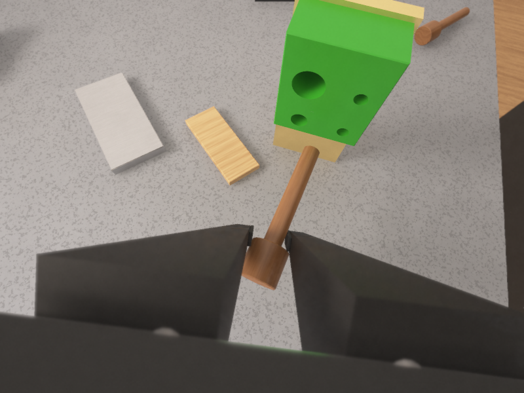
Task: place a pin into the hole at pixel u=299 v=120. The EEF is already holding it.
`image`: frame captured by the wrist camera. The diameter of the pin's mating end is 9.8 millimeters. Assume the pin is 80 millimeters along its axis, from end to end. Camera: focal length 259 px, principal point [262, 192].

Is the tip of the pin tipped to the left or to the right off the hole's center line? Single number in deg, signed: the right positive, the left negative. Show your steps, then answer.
Tip at [311, 151]
50 mm back along its center line: [279, 226]
If it were straight, that would be at [290, 230]
The difference has a component of 11.6 px to the left
At about 1.95 px/mm, that's 11.6 / 1.95 = 5.9 mm
Its back end leans asin(5.9 / 50) = 7° that way, so its tip points to the right
So: 7

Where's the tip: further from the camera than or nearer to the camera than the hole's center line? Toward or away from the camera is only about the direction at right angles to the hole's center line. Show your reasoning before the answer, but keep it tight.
Tip at [311, 151], hole at [299, 120]
Gap along the axis ≈ 16.5 mm
Pushed straight in, it lands at [317, 129]
Its miss has a component of 4.1 px further from the camera
Scale that way ≈ 1.09 px/mm
Offset = 4.1 / 1.09 = 3.8 mm
So: Further

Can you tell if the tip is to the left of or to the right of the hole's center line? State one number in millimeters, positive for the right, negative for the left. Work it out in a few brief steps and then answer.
Tip at [311, 151], hole at [299, 120]
Gap along the axis ≈ 16.5 mm
Pushed straight in, it lands at [317, 129]
Its miss has a component of 20.2 px to the right
Scale that way ≈ 1.65 px/mm
Offset = 20.2 / 1.65 = 12.2 mm
So: 12.2

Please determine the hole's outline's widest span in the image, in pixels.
17 px

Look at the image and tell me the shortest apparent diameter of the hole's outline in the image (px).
11 px

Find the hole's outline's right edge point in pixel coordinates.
[307, 122]

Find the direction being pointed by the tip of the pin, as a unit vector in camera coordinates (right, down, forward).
[0.40, -0.83, 0.38]
